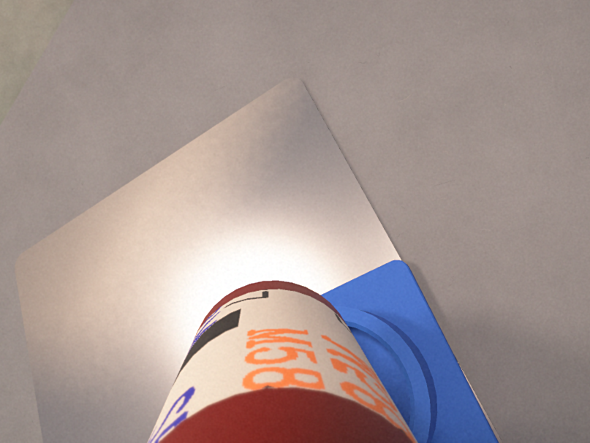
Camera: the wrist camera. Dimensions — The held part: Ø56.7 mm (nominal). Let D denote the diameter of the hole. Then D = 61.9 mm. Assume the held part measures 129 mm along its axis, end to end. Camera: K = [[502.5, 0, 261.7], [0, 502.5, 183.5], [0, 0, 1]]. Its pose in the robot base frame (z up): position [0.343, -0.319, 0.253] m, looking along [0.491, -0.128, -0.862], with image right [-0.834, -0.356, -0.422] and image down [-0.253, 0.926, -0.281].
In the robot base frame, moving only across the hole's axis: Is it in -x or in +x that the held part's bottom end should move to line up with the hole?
-x
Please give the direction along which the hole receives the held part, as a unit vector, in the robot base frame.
[0.00, 0.00, -1.00]
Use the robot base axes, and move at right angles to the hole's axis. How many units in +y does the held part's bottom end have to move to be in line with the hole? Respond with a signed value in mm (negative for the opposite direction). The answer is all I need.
+13.5
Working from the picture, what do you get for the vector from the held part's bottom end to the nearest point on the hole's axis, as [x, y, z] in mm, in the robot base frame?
[-11.1, 13.5, 0.0]
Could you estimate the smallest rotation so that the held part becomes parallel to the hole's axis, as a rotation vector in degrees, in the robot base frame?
[8, 29, 0]
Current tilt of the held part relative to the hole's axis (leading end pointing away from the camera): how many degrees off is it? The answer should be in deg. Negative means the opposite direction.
+21.7
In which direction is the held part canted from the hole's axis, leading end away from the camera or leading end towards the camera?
away
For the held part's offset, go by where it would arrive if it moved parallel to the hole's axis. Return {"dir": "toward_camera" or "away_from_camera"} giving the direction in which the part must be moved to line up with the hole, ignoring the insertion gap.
{"dir": "toward_camera"}
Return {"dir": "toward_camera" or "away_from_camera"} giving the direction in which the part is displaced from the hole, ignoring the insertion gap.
{"dir": "away_from_camera"}
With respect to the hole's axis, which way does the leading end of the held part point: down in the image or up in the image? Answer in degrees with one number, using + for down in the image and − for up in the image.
-21.9
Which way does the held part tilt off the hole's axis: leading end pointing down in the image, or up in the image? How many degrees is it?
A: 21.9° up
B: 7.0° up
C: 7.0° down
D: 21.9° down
A
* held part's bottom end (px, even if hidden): [273, 360]
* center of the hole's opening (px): [335, 399]
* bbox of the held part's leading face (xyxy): [198, 284, 348, 435]
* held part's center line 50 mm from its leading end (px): [277, 430]
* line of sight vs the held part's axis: 19.4°
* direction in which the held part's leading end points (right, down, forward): [0.00, 0.00, 1.00]
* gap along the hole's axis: 54.9 mm
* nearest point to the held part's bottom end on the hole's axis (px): [287, 413]
